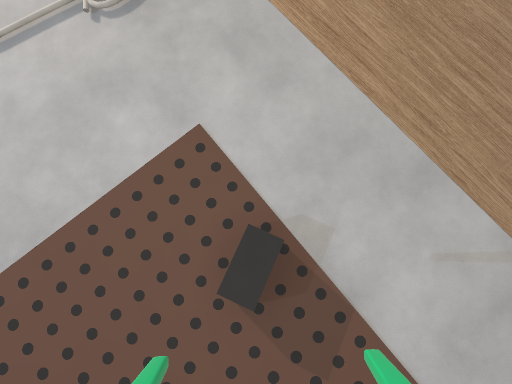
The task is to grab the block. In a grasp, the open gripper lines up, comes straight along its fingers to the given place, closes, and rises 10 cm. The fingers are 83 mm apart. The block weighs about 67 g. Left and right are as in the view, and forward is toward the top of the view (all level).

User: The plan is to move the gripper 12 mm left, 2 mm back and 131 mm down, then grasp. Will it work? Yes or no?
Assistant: No

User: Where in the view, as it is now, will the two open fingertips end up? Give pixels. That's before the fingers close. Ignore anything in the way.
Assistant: (199, 312) and (299, 309)

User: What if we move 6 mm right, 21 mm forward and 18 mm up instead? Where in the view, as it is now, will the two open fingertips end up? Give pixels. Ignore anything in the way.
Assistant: (172, 315) and (390, 308)

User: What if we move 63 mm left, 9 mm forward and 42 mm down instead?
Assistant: (80, 319) and (226, 314)

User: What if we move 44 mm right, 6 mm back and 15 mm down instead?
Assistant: (271, 365) and (450, 359)

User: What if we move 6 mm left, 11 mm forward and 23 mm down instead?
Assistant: (171, 323) and (336, 317)

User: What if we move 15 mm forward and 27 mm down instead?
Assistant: (185, 312) and (345, 307)

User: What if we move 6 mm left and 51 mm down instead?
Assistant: (183, 332) and (325, 328)
